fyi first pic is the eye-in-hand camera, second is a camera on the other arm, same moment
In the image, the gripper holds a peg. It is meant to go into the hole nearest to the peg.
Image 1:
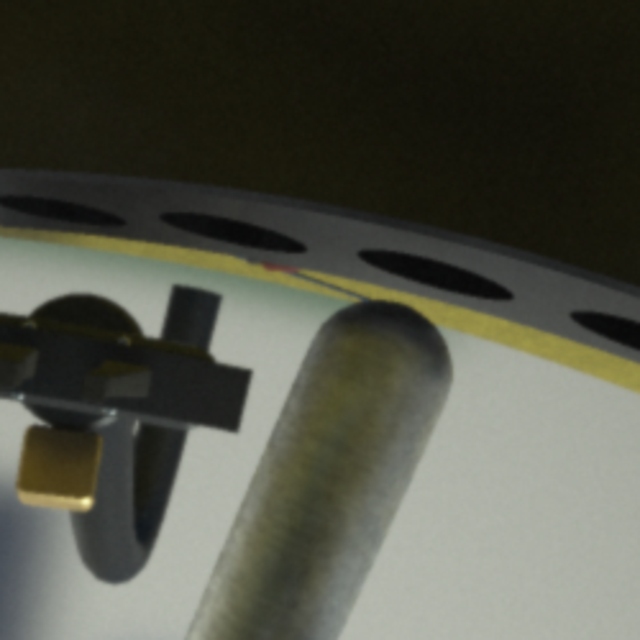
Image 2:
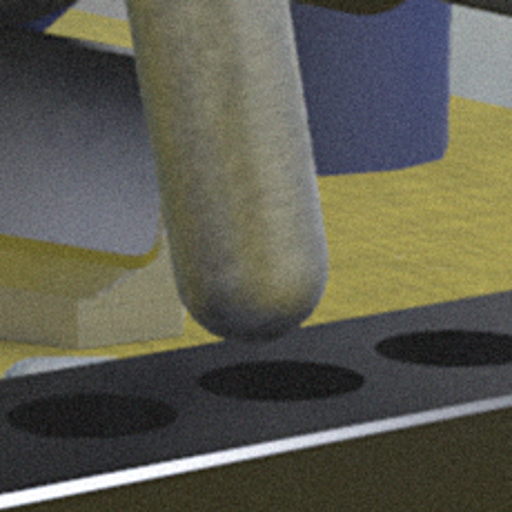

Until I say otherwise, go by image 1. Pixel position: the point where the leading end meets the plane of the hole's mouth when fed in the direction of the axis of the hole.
(417, 270)

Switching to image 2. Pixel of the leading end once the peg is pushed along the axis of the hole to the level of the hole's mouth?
(262, 382)

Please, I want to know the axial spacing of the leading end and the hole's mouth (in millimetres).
4.3 mm

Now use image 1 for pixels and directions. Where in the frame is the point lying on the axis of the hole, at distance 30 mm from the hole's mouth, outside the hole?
(361, 545)

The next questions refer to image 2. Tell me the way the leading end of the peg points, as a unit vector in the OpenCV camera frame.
[0.21, 0.93, 0.29]

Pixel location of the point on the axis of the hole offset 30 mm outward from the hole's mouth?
(285, 75)

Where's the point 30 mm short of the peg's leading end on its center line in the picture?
(212, 37)

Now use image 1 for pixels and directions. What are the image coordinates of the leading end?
(407, 308)

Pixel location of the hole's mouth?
(435, 275)

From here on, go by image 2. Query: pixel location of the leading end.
(263, 340)

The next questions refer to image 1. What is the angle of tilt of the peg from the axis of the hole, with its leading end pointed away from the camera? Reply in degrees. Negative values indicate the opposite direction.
6

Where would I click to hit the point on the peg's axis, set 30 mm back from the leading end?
(292, 568)

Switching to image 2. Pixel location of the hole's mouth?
(280, 380)

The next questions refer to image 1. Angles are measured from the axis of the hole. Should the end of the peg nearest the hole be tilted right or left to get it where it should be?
left

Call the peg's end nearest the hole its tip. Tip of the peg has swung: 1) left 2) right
2

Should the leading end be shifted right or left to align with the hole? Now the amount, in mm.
right, 1.9 mm

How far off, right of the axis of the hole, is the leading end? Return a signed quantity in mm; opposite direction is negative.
-1.9
